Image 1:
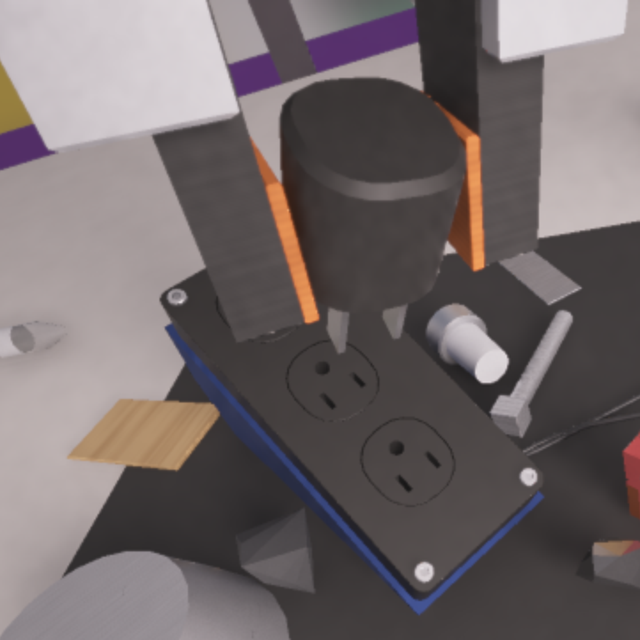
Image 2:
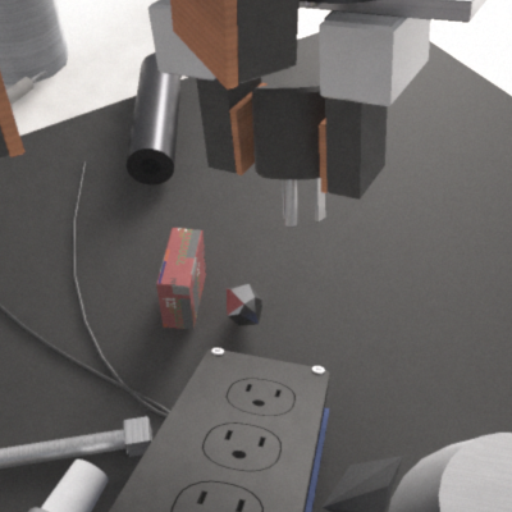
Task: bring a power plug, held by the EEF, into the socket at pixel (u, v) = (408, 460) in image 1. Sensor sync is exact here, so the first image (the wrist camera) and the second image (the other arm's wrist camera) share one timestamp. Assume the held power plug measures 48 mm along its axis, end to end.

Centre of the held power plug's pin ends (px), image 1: [355, 316]
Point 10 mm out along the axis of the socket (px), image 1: [409, 450]
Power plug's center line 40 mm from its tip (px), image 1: [372, 170]
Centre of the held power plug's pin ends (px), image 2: [298, 222]
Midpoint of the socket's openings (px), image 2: [261, 396]
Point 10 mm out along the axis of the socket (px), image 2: [263, 374]
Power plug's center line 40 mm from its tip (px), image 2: [295, 110]
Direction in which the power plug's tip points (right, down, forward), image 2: [0.05, 0.95, 0.30]
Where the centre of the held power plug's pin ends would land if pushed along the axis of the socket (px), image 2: [273, 415]
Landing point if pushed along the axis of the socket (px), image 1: [364, 444]
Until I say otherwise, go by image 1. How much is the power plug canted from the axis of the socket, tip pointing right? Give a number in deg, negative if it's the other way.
-6
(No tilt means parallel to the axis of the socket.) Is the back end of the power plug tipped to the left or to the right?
right
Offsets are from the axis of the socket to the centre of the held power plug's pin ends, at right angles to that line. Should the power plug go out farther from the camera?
No
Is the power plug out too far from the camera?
Yes
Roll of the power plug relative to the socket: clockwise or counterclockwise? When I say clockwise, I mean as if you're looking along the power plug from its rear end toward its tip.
Clockwise
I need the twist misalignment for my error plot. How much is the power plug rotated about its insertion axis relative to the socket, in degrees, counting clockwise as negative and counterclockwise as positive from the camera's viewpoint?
-18°
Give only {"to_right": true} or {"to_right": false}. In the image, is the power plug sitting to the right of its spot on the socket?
{"to_right": false}
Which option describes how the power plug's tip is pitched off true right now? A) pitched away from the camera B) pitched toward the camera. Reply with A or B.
B
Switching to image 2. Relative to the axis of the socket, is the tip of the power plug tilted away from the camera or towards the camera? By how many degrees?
0°
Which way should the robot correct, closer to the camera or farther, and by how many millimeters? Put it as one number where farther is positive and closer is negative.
+14.3 mm
